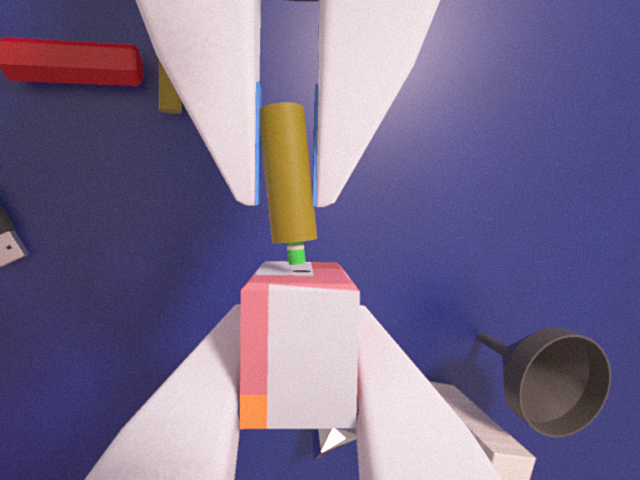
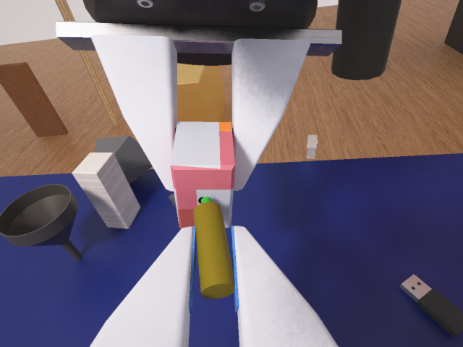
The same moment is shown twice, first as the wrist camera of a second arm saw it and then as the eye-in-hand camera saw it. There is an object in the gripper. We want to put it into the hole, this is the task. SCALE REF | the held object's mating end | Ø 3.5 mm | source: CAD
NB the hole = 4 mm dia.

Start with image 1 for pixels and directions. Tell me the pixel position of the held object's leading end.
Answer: (297, 263)
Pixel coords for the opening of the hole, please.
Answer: (301, 271)
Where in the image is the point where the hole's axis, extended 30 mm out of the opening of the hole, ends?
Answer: (304, 128)
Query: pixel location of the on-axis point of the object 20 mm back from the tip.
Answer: (287, 166)
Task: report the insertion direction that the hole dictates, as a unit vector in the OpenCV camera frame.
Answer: [-0.02, 1.00, 0.06]
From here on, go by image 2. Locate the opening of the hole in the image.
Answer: (203, 200)
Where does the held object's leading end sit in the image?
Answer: (206, 199)
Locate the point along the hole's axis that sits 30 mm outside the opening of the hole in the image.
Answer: (201, 283)
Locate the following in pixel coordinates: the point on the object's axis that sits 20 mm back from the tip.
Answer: (213, 252)
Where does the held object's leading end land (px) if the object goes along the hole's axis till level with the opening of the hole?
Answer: (206, 195)
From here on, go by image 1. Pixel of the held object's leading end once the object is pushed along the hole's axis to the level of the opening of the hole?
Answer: (296, 273)
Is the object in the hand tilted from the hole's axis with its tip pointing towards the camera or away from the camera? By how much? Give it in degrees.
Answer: 1° towards
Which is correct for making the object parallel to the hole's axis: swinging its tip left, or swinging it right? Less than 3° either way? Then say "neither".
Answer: Left
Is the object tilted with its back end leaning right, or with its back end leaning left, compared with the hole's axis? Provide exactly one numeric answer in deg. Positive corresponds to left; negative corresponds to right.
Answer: 7
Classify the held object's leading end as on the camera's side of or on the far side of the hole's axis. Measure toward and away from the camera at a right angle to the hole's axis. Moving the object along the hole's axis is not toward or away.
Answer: Camera's side
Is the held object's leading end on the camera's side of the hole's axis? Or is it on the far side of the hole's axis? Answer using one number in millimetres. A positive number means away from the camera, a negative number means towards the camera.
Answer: -2.6
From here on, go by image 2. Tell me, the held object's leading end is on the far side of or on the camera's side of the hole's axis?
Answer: Camera's side
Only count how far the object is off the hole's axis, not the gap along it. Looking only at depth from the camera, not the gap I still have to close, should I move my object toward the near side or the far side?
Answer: Toward the far side.
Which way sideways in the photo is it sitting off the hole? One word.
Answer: right
